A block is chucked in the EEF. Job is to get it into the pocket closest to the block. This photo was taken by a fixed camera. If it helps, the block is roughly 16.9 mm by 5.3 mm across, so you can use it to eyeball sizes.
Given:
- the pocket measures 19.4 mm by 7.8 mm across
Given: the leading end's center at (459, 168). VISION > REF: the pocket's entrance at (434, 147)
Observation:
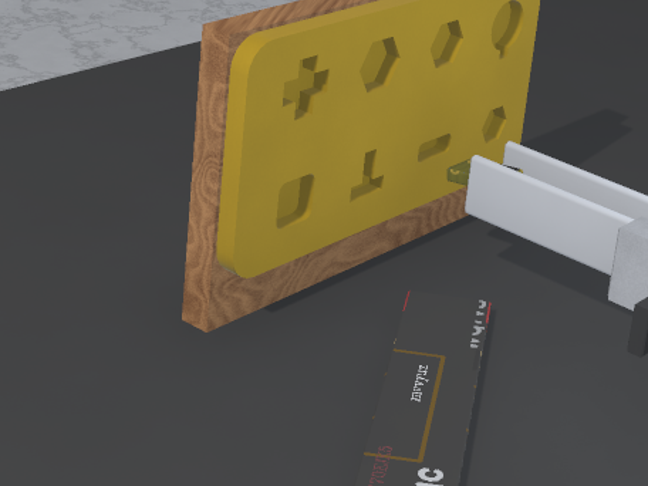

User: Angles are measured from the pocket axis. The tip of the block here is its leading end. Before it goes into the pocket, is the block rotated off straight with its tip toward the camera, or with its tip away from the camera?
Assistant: It's rotated with its tip away from the camera.
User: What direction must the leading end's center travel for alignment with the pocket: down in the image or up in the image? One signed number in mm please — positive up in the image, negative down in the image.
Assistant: 3.6
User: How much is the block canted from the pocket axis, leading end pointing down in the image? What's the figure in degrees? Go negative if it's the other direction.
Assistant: 7
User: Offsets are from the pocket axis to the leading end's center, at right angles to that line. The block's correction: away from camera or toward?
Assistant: Toward the camera.
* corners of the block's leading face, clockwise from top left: (446, 169), (471, 158), (471, 168), (446, 178)
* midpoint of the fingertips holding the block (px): (486, 175)
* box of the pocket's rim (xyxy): [417, 133, 450, 162]
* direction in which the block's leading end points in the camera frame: [-0.84, -0.16, 0.52]
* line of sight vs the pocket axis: 57°
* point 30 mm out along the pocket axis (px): (497, 174)
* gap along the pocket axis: 12.4 mm
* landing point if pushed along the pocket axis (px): (433, 157)
